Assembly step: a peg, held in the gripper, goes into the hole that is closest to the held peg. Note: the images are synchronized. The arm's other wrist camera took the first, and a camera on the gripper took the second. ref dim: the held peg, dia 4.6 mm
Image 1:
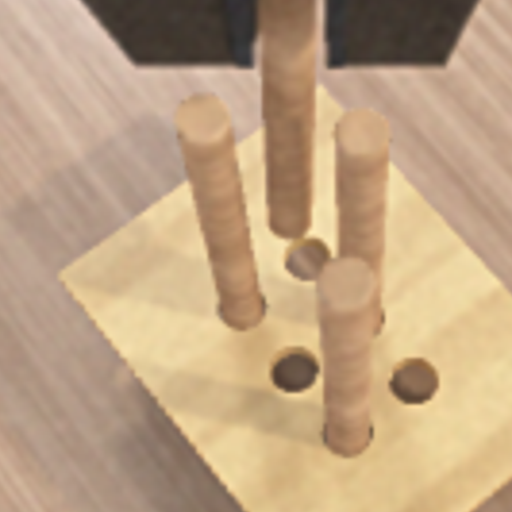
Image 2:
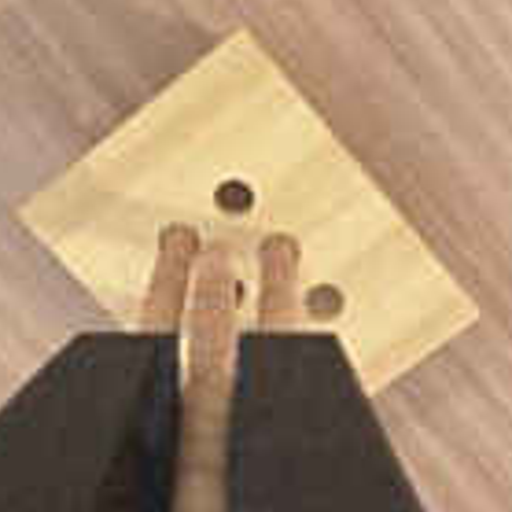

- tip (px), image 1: (289, 220)
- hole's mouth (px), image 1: (307, 258)
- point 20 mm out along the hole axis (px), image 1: (301, 180)
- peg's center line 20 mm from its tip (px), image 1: (288, 123)
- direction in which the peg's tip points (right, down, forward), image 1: [-0.04, 0.34, 0.94]
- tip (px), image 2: (217, 256)
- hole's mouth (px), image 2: (233, 199)
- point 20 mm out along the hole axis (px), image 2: (225, 255)
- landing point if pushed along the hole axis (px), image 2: (223, 214)
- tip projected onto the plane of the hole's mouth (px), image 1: (295, 275)

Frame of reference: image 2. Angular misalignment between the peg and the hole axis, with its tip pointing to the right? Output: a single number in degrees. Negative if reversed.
-2

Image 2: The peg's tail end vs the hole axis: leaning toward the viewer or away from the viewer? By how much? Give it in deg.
1 deg toward

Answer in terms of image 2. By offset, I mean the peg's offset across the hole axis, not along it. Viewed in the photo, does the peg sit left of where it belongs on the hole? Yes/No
Yes

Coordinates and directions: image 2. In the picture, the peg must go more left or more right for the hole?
More right

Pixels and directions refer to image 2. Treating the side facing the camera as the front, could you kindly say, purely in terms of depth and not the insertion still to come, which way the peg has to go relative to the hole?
Toward the front

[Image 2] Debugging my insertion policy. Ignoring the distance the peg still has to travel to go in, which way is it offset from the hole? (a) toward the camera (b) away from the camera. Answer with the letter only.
b

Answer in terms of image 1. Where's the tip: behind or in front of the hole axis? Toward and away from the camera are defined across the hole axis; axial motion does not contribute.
in front

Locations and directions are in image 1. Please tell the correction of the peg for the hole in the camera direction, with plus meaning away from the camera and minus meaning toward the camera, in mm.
+2 mm

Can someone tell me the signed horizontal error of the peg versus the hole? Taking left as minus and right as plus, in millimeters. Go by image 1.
-2 mm

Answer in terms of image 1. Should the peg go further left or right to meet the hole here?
right
